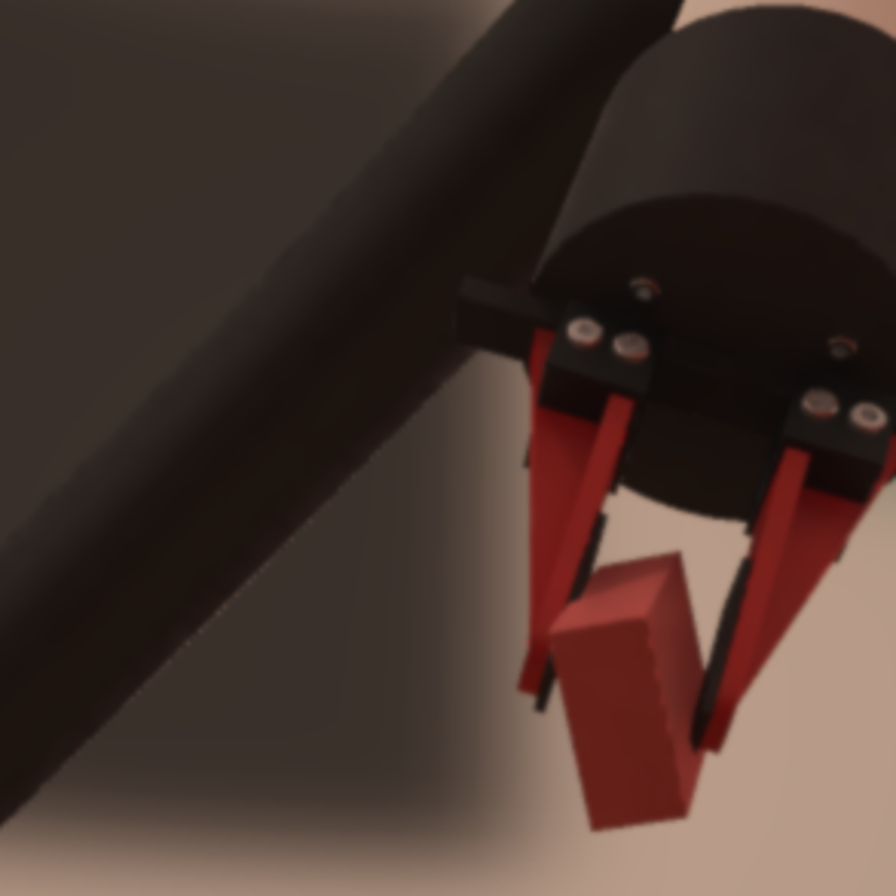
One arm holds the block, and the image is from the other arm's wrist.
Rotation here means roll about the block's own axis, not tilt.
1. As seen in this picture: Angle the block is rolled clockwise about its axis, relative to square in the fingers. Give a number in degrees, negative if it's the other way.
-29
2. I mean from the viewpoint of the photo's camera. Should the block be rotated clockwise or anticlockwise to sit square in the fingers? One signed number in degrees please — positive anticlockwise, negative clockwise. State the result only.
-29
